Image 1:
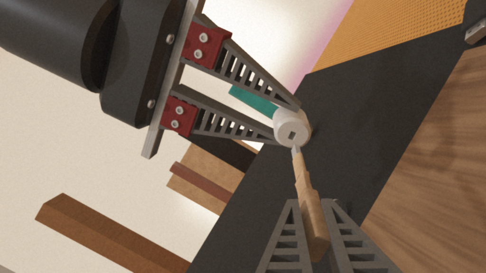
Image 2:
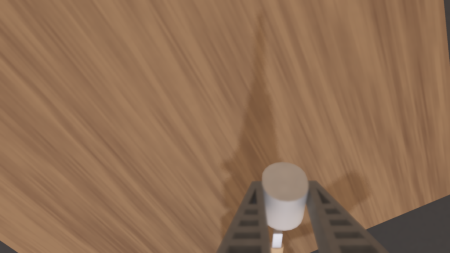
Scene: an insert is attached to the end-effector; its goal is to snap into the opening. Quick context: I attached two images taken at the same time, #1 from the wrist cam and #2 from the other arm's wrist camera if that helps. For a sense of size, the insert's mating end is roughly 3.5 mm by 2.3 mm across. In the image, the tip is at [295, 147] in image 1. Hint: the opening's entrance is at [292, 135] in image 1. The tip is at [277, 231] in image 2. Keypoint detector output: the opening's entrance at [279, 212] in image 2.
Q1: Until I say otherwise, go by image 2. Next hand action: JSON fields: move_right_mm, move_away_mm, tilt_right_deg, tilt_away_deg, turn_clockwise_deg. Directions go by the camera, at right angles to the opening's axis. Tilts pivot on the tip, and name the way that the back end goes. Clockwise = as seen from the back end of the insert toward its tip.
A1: {"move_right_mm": -0.2, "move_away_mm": -0.1, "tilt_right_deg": 0, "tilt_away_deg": 0, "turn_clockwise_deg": 0}
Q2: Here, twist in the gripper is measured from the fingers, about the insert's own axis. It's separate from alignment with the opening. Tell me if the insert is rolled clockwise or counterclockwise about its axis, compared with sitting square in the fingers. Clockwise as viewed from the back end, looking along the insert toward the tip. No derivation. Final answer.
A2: Clockwise
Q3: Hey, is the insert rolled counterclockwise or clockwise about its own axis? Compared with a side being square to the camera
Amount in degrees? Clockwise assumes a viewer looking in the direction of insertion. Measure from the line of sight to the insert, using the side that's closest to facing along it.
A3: Unclear from this view: somewhere between 21° clockwise and 9° counterclockwise. I'd look again from closer, or from another side.
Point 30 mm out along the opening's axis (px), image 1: [299, 168]
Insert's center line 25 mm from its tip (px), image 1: [301, 178]
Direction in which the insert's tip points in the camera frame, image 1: [0.03, -0.43, 0.90]
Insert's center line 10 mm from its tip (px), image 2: [276, 245]
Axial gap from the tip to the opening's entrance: 1.25 cm
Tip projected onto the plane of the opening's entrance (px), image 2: [279, 212]
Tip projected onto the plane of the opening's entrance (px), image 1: [292, 135]
